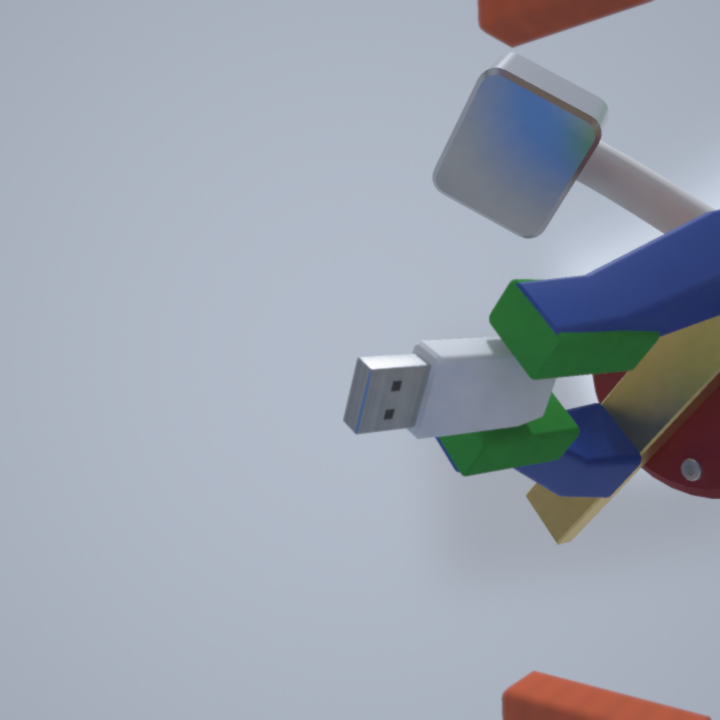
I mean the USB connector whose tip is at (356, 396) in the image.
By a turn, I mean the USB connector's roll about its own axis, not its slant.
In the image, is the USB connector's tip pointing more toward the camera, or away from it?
Toward
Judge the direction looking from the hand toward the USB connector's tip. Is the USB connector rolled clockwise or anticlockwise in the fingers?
Clockwise
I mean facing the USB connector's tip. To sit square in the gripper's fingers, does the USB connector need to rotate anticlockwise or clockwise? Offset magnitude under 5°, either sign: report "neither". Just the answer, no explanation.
Clockwise
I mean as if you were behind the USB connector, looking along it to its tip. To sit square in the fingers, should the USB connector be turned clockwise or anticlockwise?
Anticlockwise
